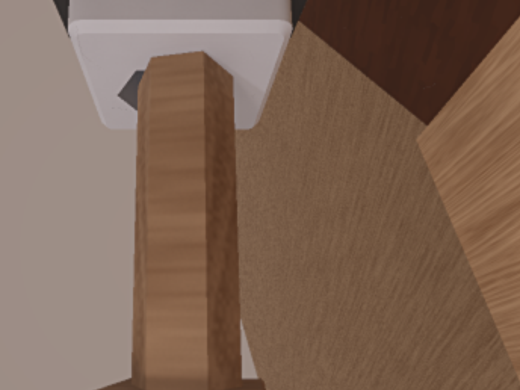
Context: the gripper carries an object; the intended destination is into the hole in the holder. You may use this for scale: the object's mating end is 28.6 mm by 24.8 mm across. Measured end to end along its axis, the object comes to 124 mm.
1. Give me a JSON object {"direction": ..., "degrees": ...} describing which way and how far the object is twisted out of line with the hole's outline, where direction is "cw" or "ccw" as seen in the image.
{"direction": "ccw", "degrees": 10.3}
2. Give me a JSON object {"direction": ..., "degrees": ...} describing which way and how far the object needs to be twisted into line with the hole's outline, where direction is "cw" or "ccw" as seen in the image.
{"direction": "cw", "degrees": 10.3}
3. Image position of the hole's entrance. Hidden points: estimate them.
(163, 95)
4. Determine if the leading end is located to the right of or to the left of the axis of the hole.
right
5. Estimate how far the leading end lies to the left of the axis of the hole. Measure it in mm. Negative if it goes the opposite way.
-6.4
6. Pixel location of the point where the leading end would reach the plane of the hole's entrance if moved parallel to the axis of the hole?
(184, 79)
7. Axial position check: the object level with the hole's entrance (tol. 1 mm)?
yes
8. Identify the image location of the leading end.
(184, 79)
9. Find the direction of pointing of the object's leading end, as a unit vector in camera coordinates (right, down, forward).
[0.00, -0.98, 0.20]
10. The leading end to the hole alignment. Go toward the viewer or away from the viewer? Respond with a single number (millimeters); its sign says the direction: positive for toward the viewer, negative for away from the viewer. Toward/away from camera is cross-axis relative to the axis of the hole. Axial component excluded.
-8.5
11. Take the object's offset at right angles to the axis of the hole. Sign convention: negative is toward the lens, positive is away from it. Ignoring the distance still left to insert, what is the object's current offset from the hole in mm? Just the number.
-8.5
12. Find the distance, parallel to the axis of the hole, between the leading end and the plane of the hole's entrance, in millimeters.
0.1 mm
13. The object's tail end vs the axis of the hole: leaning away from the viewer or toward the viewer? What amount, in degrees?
0.0°
